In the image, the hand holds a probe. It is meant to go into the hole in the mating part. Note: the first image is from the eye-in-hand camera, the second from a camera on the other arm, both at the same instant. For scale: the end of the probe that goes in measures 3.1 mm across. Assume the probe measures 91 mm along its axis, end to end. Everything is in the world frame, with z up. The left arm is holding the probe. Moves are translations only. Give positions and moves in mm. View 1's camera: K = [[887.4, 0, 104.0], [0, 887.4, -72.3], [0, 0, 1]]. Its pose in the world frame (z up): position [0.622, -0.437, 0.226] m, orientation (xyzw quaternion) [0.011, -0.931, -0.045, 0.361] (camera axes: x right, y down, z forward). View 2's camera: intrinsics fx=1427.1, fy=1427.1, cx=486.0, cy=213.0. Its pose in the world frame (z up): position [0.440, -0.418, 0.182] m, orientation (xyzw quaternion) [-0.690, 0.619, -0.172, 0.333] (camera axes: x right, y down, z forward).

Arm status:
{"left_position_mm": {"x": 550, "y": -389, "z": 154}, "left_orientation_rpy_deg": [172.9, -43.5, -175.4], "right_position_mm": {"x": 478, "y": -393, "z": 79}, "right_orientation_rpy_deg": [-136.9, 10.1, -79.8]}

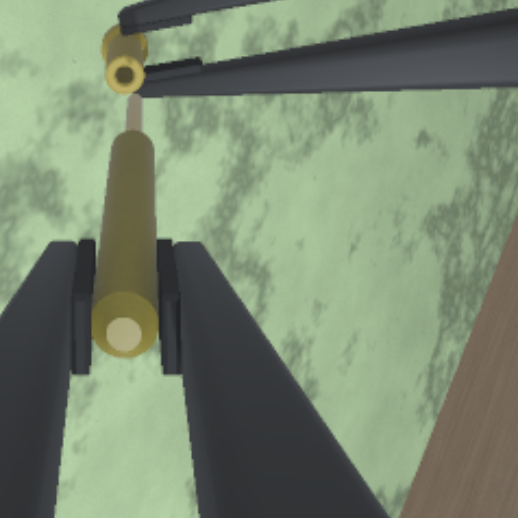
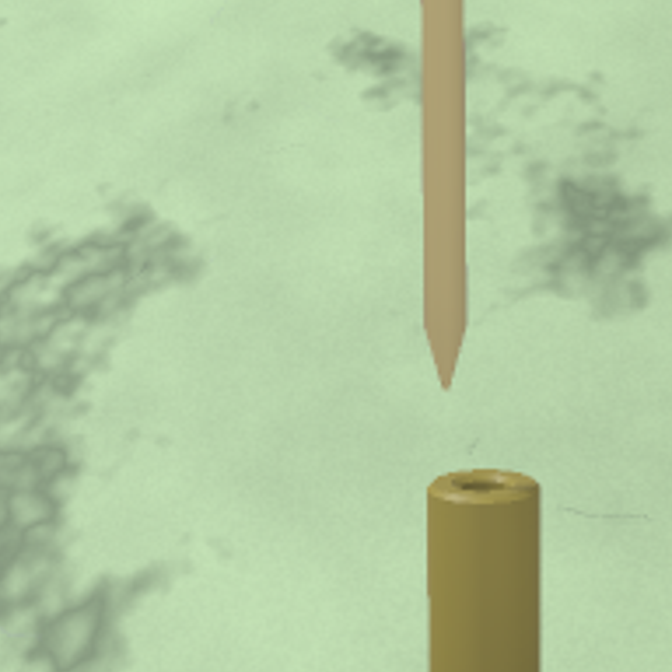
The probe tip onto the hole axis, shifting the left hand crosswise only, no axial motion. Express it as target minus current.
{"x": 2, "y": -2, "z": -2}
